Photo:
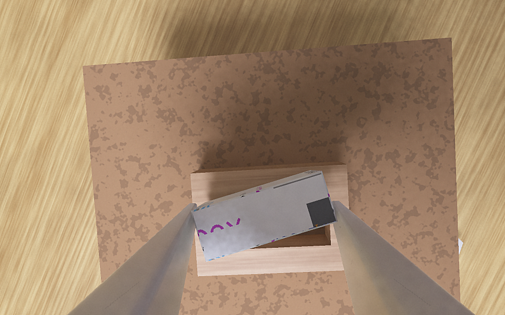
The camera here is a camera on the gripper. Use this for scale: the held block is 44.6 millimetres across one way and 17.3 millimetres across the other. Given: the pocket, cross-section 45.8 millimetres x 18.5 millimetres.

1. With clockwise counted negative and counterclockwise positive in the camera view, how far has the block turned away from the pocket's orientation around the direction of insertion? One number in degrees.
+14°

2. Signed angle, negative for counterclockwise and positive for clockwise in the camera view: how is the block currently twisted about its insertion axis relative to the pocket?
-14°

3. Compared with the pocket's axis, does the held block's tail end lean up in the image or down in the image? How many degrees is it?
Up, 5°

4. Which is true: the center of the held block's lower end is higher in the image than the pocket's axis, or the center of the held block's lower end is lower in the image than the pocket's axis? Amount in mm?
Higher, 8 mm

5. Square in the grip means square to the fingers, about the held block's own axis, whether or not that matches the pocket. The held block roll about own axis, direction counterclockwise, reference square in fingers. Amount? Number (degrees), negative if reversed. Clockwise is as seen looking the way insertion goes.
16

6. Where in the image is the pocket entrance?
(273, 225)

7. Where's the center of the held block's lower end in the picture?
(263, 206)

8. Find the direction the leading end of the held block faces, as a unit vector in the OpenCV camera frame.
[0.03, 0.03, 1.00]

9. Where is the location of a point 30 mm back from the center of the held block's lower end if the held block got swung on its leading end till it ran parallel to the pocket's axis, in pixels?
(261, 224)

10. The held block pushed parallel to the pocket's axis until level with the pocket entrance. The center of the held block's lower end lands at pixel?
(263, 205)

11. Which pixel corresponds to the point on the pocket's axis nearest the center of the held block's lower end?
(273, 227)
